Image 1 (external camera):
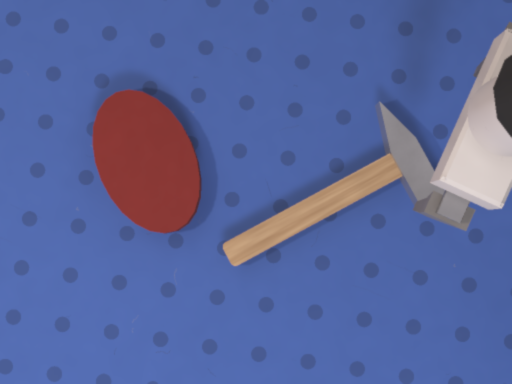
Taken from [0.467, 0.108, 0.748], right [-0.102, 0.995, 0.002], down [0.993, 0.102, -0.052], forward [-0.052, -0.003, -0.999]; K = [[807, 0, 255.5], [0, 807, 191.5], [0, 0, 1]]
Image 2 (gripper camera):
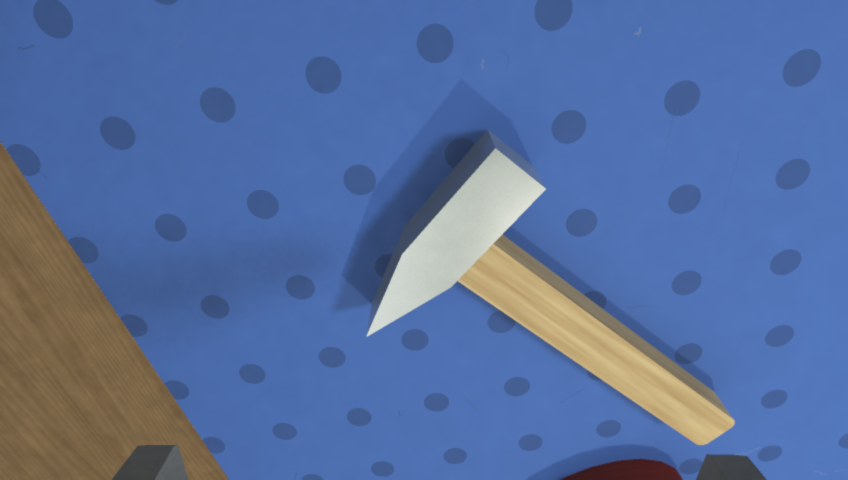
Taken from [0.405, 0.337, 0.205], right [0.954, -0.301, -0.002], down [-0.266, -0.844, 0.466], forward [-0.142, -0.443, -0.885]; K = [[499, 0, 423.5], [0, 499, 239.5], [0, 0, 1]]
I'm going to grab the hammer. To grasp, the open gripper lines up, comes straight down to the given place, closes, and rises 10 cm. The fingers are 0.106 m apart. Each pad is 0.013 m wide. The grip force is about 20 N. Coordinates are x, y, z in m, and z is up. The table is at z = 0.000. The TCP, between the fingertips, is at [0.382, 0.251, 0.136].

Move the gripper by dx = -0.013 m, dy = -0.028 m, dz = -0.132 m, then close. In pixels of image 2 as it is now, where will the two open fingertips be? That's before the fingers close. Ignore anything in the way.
[311, 264] and [538, 268]

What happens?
A finger hits the hammer on the way in.

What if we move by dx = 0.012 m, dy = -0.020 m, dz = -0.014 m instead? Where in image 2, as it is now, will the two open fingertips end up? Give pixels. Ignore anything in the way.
[294, 455] and [727, 462]

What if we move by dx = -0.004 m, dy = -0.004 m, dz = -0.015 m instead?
[205, 422] and [650, 430]

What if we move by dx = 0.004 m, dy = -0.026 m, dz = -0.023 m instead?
[283, 448] and [677, 455]

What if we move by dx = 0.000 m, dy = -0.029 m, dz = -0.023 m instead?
[275, 459] and [663, 466]
